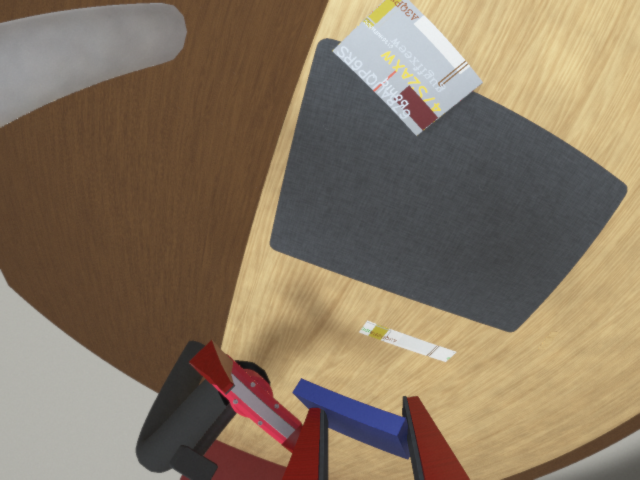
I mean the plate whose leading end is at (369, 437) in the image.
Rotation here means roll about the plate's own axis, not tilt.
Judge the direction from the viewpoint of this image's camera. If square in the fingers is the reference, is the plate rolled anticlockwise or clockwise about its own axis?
Clockwise
